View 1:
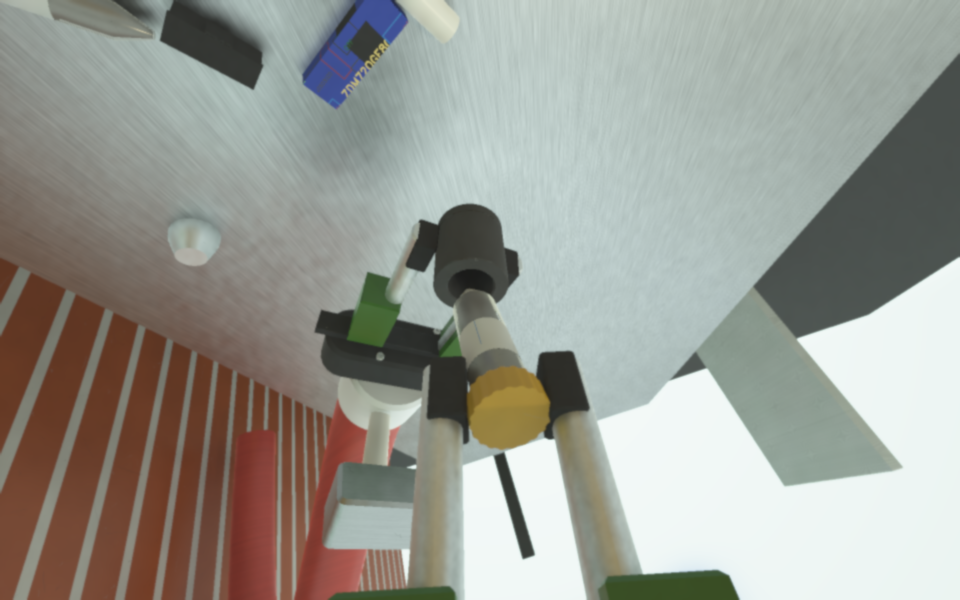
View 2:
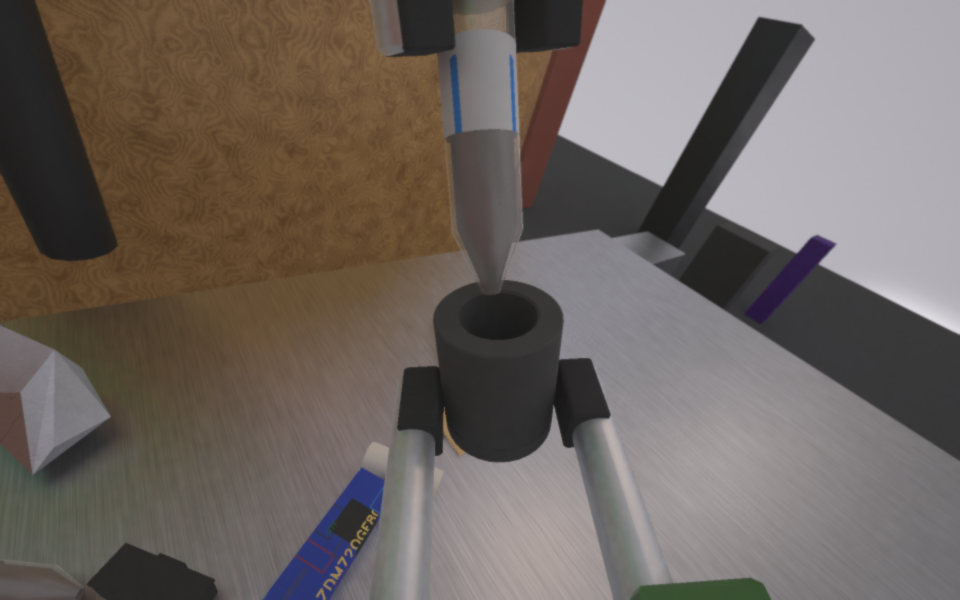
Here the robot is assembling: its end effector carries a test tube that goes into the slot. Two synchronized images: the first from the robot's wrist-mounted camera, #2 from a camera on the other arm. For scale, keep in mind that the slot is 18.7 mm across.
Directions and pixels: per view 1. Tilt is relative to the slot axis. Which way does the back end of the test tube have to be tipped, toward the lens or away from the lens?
Away from the lens
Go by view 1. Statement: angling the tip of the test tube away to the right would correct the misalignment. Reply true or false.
true
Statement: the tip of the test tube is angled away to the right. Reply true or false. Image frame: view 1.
false
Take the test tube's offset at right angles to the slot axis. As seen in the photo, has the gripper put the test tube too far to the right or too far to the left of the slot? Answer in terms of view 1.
It has put it too far to the left.
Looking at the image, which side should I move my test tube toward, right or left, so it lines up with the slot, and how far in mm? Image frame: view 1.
Right, 0.9 mm
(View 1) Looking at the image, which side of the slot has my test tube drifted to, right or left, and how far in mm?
Left, 0.9 mm
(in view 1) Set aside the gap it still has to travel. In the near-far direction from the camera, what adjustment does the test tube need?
Move it farther from the camera.
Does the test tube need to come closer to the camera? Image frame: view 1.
No.
